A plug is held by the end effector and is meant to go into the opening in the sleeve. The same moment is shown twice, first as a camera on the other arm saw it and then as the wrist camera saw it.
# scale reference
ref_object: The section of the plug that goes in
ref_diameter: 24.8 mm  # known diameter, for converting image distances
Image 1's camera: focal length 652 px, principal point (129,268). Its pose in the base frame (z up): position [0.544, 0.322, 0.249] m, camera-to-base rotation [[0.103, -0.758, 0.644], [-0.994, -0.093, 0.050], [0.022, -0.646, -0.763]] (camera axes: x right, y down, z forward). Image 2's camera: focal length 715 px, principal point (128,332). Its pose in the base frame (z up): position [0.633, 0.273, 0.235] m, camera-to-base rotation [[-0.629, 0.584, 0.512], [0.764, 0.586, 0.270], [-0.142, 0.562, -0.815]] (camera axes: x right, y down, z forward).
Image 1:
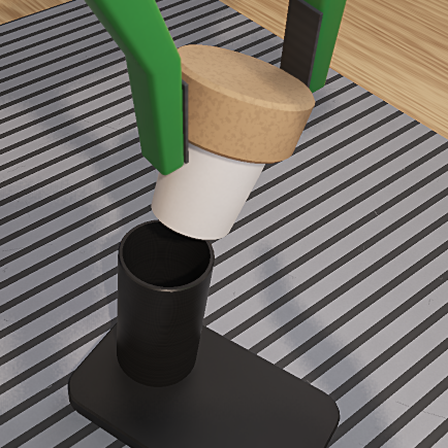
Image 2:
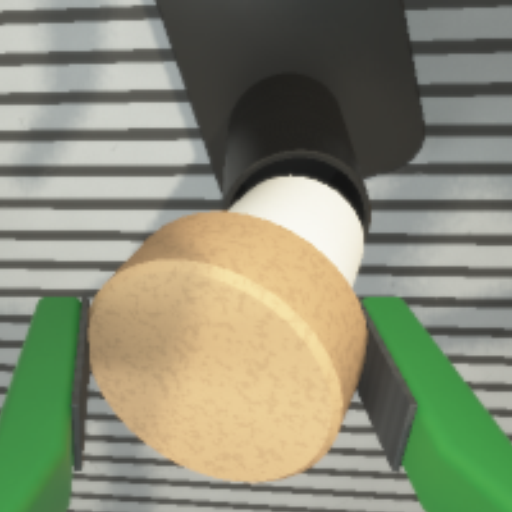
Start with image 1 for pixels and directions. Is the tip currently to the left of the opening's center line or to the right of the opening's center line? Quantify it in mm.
Right, 6 mm
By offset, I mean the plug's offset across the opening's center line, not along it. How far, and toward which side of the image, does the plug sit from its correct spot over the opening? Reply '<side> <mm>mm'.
right 6mm
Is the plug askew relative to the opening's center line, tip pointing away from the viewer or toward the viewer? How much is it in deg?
Toward, 16.3°
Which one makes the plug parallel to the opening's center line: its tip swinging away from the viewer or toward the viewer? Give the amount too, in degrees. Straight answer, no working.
Away, 16.3°
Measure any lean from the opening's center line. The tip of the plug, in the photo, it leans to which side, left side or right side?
left
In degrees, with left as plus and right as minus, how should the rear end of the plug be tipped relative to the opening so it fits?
+11.9°
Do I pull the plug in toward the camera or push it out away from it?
Push it out away from the camera, 4 mm.
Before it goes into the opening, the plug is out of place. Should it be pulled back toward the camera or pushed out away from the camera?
Pushed out
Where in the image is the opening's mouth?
(166,252)
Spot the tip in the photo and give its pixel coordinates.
(190,215)
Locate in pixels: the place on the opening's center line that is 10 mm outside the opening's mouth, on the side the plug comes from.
(168,229)
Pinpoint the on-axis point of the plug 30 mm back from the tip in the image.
(230,109)
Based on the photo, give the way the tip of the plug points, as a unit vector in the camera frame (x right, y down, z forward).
[-0.26, 0.79, 0.55]
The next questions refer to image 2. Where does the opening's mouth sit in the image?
(294,222)
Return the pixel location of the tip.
(295,238)
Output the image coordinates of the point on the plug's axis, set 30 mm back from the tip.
(227,343)
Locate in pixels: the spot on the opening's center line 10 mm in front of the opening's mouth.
(297,246)
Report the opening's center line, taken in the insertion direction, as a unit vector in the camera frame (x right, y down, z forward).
[0.14, -0.56, 0.81]
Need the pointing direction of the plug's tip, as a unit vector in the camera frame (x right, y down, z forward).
[0.47, -0.56, 0.69]
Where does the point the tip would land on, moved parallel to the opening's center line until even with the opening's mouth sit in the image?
(290,189)
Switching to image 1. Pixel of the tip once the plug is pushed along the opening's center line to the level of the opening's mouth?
(184,265)
